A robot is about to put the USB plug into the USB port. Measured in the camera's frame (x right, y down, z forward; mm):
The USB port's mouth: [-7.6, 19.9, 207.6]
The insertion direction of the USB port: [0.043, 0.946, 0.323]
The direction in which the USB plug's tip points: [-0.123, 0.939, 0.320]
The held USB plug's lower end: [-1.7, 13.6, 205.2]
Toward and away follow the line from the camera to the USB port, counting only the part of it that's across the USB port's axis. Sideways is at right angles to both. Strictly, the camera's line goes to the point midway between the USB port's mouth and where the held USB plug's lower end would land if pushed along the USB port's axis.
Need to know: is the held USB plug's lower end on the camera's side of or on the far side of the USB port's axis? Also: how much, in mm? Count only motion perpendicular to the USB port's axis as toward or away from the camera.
Camera's side, 0.5 mm
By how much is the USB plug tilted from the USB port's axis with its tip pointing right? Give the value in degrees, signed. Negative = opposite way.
-9.5
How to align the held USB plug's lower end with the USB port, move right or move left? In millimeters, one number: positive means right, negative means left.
-6.2
